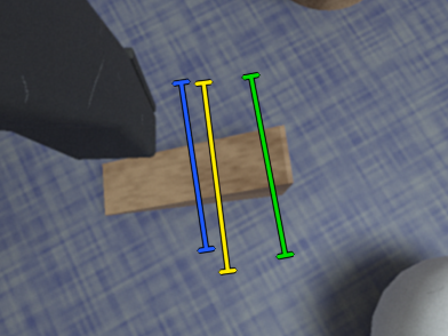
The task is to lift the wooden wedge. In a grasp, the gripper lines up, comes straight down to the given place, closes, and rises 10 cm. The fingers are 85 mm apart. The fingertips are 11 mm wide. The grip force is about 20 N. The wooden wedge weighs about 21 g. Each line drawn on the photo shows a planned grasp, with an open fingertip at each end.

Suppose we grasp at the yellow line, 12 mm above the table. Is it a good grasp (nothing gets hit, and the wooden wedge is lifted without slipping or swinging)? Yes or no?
Yes
